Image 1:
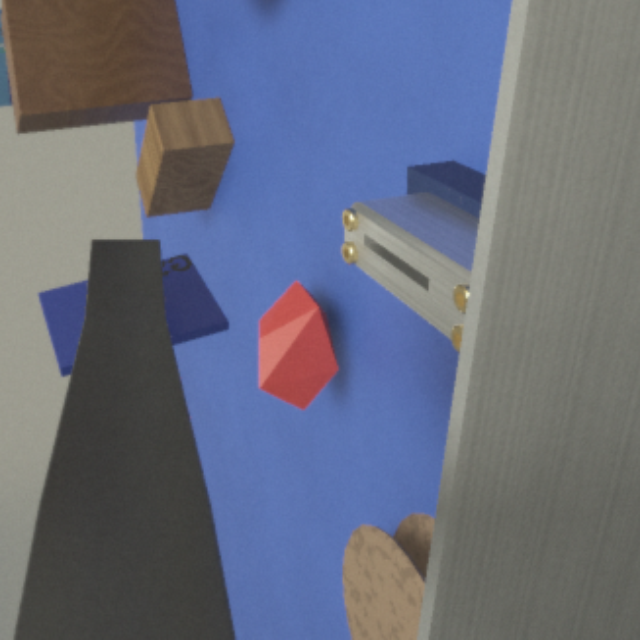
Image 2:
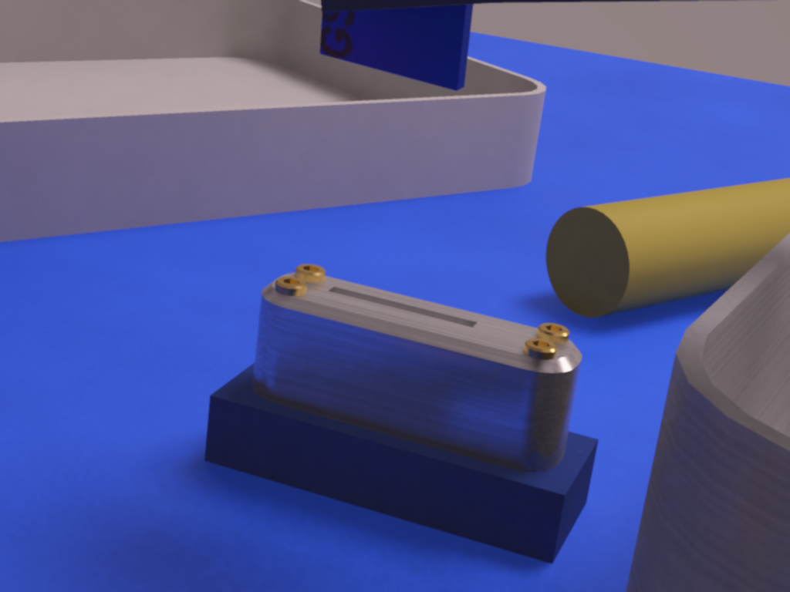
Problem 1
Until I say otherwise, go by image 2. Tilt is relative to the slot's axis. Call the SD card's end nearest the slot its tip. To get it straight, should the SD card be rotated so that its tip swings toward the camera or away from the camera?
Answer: Toward the camera

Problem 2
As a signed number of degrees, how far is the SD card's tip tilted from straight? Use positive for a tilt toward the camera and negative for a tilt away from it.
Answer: -7°

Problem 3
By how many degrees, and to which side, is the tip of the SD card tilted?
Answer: 2° to the right

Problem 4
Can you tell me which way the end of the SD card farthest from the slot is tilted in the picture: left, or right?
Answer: Left

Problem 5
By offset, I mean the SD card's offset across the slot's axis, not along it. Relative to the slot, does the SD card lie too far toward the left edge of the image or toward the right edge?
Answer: It lies too far toward the left edge.

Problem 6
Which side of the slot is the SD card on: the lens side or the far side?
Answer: the lens side

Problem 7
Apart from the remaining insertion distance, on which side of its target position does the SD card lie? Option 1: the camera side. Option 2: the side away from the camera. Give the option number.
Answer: 1
